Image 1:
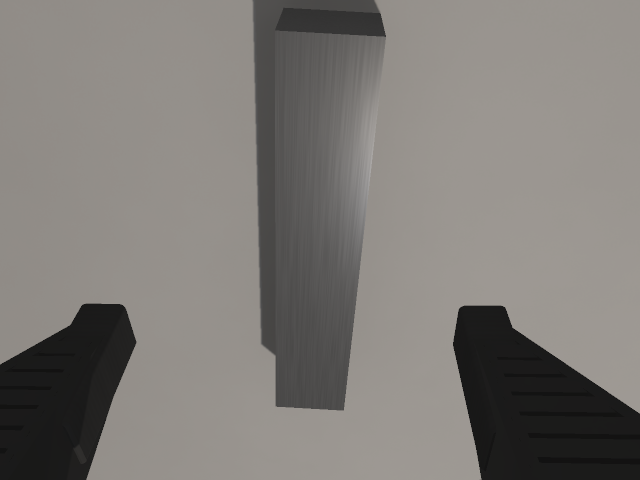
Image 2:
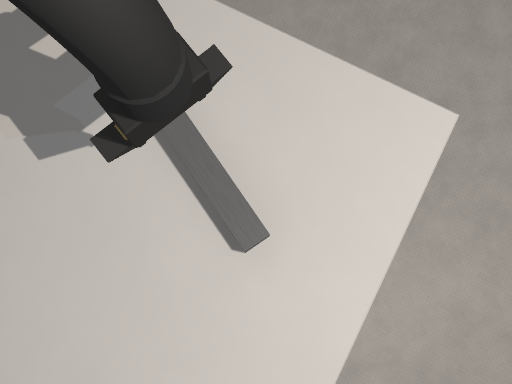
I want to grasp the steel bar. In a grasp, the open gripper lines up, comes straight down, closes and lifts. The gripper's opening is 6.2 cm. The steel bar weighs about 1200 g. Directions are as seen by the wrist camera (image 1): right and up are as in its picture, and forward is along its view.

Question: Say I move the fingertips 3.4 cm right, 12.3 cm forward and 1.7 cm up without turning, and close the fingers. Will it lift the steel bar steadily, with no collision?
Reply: No.

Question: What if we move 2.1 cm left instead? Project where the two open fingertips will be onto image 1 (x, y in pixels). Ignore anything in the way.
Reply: (22, 323) and (342, 325)

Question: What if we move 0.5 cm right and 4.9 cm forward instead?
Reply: (210, 297) and (429, 297)

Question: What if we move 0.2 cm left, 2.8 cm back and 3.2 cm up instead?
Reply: (45, 125) and (488, 121)

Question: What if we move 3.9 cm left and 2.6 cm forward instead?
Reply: (8, 307) and (264, 308)

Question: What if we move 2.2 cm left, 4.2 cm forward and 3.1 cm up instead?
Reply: (106, 186) and (334, 185)

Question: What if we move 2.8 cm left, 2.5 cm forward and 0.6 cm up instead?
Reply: (50, 284) and (309, 285)

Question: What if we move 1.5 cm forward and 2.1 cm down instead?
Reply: (153, 410) and (436, 414)

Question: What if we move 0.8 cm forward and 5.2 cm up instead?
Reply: (145, 68) and (445, 63)
